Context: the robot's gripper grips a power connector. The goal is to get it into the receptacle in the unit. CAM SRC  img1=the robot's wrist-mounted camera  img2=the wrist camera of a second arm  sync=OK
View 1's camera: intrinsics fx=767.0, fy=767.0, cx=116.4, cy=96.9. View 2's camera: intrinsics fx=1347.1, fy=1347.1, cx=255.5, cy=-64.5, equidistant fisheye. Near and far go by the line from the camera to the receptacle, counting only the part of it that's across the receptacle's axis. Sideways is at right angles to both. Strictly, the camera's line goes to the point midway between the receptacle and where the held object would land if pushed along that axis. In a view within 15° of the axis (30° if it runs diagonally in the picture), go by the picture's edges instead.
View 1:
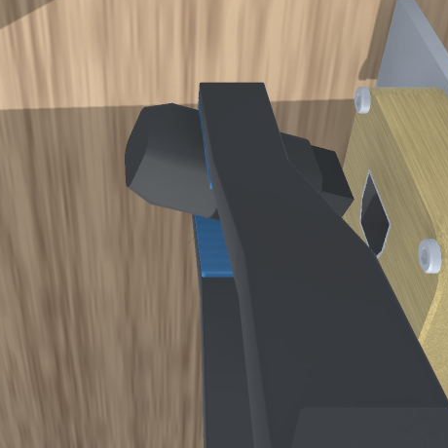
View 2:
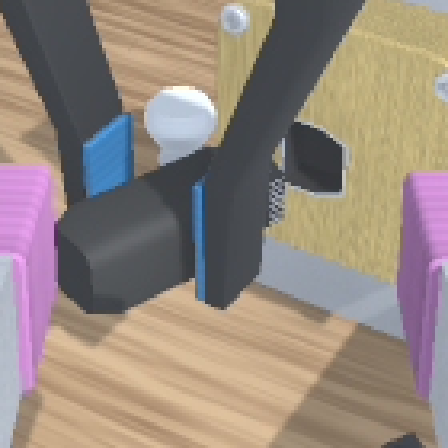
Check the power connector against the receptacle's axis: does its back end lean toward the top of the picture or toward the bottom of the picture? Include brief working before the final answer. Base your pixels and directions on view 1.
Tip at [330, 195]
30 mm back along its center line: [213, 166]
If it were straight, that would be at [203, 195]
The difference has a component of 28.5 px toward the top of the picture
At about 4.34 px/mm, that's 28.5 / 4.34 = 6.6 mm
Its back end leans asin(6.6 / 30) = 13° that way, so its tip points toward the bottom of the picture
Final answer: up
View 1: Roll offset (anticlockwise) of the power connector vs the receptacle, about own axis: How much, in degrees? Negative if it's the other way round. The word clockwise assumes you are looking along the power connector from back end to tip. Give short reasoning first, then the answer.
Across its tip, its midline runs from [317, 216] to [345, 174]
Matched to the receptacle, that would run from [317, 215] to [345, 175]
So it's rolled about 1° anticlockwise
Final answer: +1
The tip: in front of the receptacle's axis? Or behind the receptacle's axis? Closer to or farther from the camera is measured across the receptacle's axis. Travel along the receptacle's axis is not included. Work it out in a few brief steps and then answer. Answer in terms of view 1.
View 1: tip at [330, 195], receptacle at [372, 219]
View 2: tip at [263, 181], receptacle at [313, 160]
Let g be the gap along the axis, d the offset away from view 1's camera, and s the offset downward in view 1
s ≈ -5.5 mm
In view 1 it looks 9.1 mm out along the axis: 0.95 g + 0.31 d = 9.1
In view 2 it looks -4.4 mm across the axis (right is positive): 0.97 d + 0.23 s = -4.4
Solving: g = 10.6 mm, d = -3.2 mm
Final answer: in front
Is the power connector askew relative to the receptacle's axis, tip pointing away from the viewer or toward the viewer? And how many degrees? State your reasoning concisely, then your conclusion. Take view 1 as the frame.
If it were straight, the power connector would be seen about 75° from end-on
It's seen about 61° from end-on
Its back end leans 75 - 61 = 14° toward the viewer, so its tip points away from the viewer
Final answer: away, 14°
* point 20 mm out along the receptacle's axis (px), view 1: [289, 219]
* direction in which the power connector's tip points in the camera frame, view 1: [0.95, 0.25, 0.21]
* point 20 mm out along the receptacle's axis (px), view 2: [266, 208]
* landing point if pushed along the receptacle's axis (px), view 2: [288, 157]
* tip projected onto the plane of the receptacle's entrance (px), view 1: [376, 195]
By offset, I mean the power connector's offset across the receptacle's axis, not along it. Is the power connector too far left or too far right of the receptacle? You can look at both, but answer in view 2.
left
